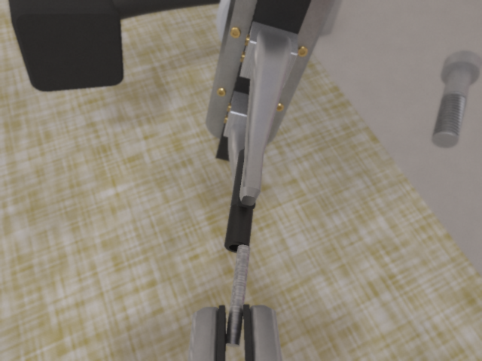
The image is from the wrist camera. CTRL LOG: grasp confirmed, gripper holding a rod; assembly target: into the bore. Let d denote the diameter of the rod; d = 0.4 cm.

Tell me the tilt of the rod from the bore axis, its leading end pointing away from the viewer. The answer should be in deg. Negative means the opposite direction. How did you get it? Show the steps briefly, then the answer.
If it were straight, the rod would be seen about 65° from end-on
It's seen about 65° from end-on
Its tail end leans 65 - 65 = 0°
So: 0

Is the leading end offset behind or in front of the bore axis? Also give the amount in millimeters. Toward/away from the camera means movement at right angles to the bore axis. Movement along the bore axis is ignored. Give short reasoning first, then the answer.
Leading end at [244, 247], bore at [236, 248]
Gap along the axis ≈ 1.1 mm
Pushed straight in, it lands at [244, 244]
Its miss has a component of 4.6 px toward the viewer
Scale that way ≈ 1.37 px/mm
Offset = 4.6 / 1.37 = 3.4 mm
So: 3.4 mm in front

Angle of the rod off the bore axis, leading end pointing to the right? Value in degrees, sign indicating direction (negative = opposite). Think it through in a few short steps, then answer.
Leading end at [244, 247]
20 mm back along its center line: [236, 313]
If it were straight, that would be at [236, 313]
The difference has a component of 0.0 px to the left
At about 3.62 px/mm, that's 0.0 / 3.62 = 0.0 mm
Its tail end leans asin(0.0 / 20) = 0° that way
So: 0

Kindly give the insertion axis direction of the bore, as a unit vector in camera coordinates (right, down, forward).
[0.12, -0.80, 0.59]

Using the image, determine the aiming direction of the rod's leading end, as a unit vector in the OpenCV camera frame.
[0.12, -0.80, 0.59]

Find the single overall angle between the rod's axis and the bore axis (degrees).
0
